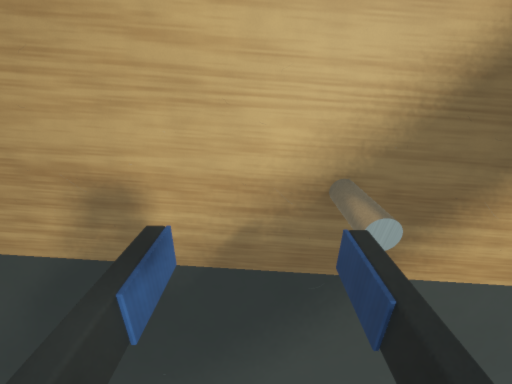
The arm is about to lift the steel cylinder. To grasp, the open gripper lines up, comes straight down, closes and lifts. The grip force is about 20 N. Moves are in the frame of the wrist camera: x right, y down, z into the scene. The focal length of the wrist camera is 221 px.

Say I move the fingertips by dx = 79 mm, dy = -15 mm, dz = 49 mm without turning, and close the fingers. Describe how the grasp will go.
It's held firmly, and lifts cleanly.

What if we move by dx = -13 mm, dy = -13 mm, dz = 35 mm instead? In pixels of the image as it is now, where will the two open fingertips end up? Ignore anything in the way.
(174, 212) and (298, 214)

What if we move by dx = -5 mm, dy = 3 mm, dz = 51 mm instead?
(194, 232) and (305, 235)
